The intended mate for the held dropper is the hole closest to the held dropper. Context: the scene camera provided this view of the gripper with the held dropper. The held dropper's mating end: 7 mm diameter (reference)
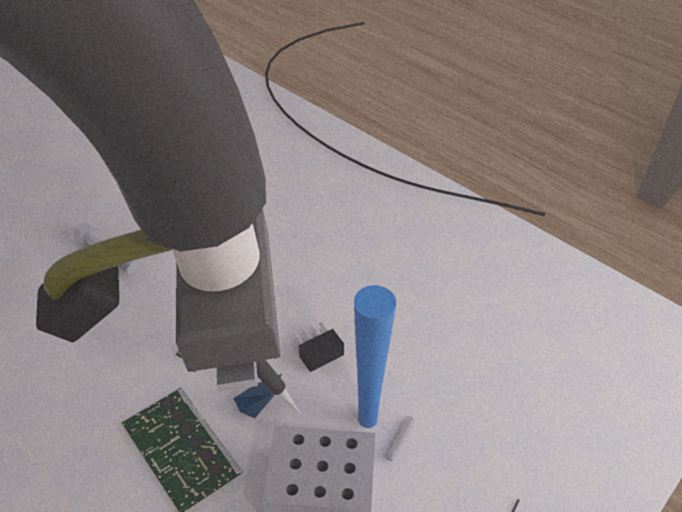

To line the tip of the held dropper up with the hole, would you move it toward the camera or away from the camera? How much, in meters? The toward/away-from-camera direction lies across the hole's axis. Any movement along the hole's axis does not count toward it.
0.001 m away

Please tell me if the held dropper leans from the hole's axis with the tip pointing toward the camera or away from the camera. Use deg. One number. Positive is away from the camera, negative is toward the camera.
1
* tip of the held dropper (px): (299, 412)
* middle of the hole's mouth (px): (298, 439)
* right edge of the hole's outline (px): (304, 439)
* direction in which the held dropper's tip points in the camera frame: [0.34, 0.59, 0.73]
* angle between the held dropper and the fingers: 15 degrees
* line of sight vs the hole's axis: 29 degrees
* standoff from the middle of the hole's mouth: 0.038 m
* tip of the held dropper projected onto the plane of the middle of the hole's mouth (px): (301, 440)
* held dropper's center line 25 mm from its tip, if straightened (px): (297, 392)
